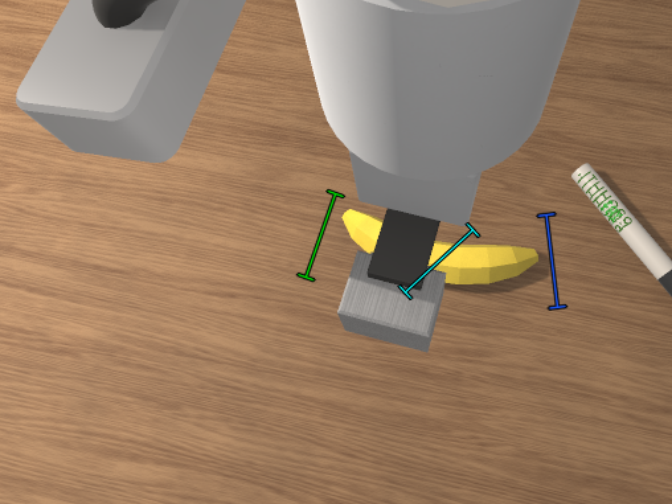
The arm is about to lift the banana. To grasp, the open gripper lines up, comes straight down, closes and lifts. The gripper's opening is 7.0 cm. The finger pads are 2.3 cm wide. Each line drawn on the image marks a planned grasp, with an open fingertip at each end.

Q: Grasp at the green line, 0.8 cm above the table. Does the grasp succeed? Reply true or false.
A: false
